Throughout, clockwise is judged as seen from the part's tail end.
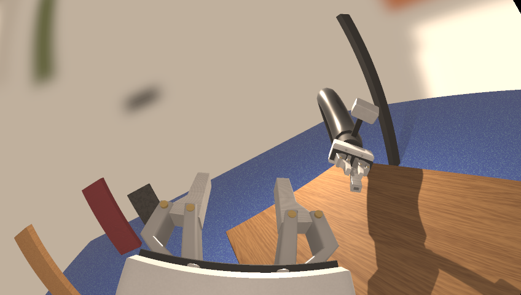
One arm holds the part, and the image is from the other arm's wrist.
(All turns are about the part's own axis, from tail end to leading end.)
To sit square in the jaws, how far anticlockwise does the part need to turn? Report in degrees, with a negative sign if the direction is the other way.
10
